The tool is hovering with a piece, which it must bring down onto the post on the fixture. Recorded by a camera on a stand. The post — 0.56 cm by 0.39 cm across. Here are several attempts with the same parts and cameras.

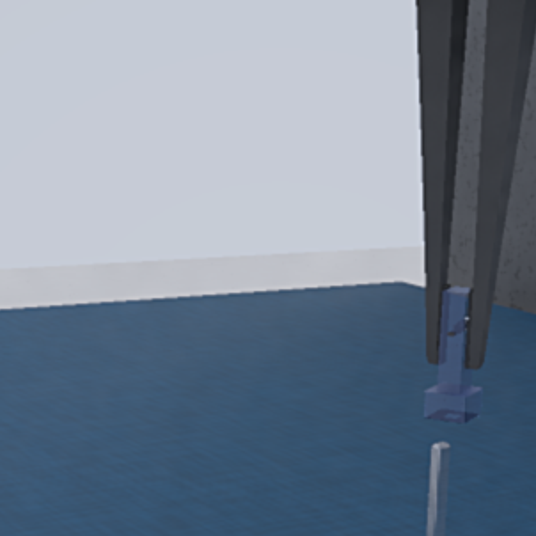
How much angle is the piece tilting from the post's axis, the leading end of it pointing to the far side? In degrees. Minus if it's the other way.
0

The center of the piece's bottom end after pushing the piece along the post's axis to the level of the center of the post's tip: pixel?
[450, 444]

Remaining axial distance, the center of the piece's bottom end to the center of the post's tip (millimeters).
9.5 mm

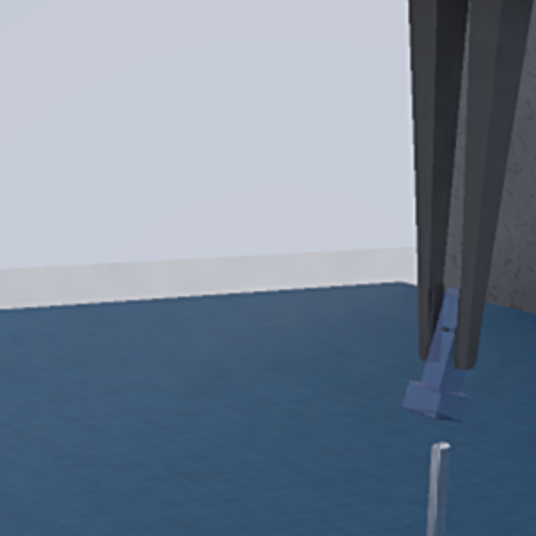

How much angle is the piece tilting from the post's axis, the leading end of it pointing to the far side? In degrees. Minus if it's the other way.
-6

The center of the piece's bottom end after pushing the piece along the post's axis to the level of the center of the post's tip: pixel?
[431, 444]

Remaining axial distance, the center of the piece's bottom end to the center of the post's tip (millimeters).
10.0 mm

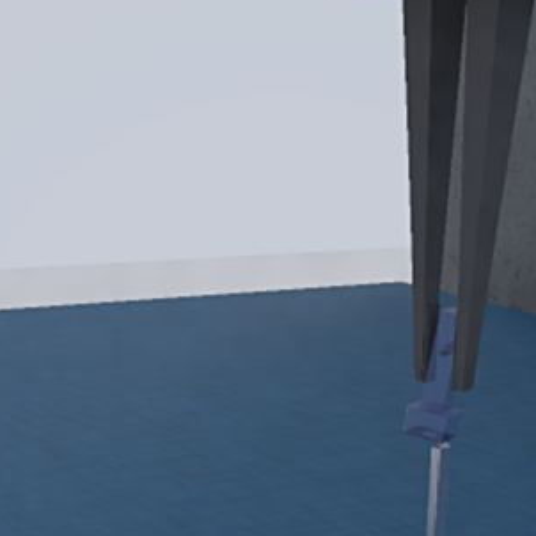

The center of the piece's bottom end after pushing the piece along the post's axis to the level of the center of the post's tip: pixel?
[429, 442]

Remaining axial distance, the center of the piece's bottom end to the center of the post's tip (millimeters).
3.0 mm

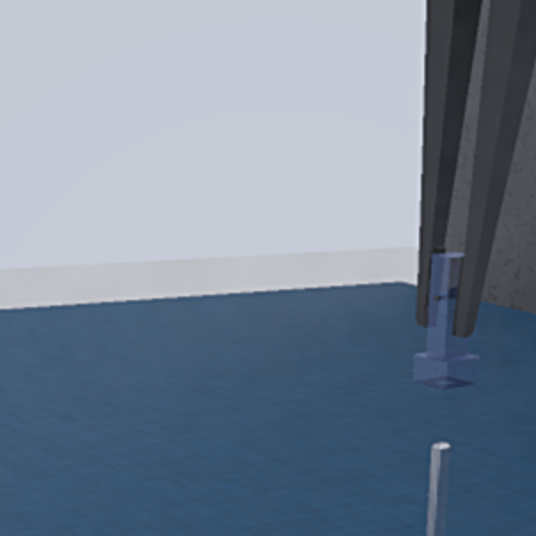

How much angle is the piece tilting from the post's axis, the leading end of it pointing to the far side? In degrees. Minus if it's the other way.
0

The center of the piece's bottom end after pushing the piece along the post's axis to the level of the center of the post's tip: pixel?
[441, 443]

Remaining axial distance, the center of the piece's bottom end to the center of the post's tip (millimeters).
20.6 mm

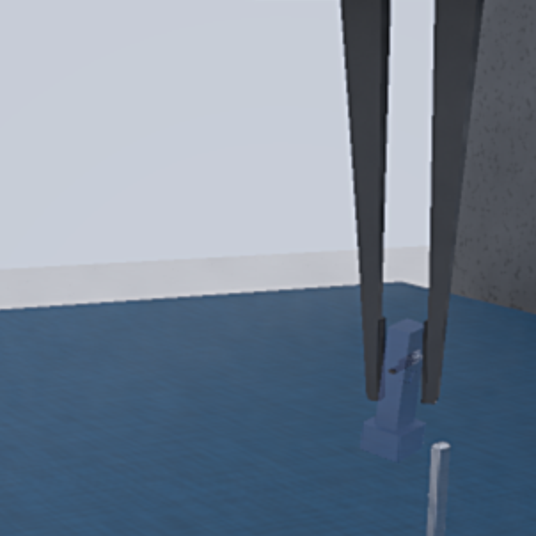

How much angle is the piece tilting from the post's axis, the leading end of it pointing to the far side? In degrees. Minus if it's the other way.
9

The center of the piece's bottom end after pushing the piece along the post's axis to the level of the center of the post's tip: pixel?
[390, 454]

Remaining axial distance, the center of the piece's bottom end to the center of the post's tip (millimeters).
1.9 mm

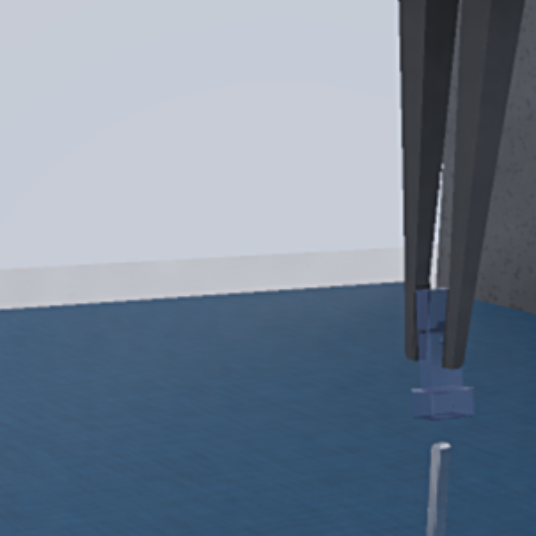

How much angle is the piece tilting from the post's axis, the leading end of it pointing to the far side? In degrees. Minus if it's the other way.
-6

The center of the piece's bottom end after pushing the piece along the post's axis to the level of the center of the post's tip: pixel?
[441, 443]

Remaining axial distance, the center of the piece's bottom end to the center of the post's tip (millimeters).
9.3 mm
